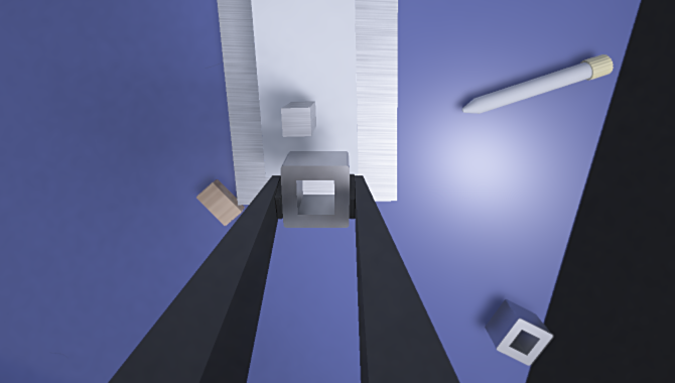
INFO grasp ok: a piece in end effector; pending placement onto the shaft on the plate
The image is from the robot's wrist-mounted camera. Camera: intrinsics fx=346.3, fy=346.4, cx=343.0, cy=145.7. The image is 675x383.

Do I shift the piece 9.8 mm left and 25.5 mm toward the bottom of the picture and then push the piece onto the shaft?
Not yet. That move goes the wrong way. Swing the piece's back end 4 degrees toward the top of the picture, pivoting on its leading end. Shift the piece 9.8 mm left and 25.5 mm toward the top of the picture. Then push it straight on.
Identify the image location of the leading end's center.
(318, 179)
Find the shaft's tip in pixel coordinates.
(296, 122)
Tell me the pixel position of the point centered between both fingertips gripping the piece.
(318, 183)
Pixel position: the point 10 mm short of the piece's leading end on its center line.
(317, 188)
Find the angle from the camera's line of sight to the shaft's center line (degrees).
12
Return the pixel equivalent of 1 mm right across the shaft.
2.3
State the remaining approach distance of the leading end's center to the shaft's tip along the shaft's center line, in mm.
Unclear from nearly end-on: probably 0 to 9 mm. A side view would settle it.
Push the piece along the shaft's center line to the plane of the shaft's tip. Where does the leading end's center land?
(319, 177)
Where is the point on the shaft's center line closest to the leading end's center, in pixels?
(295, 123)
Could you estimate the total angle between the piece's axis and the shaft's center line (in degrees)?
4
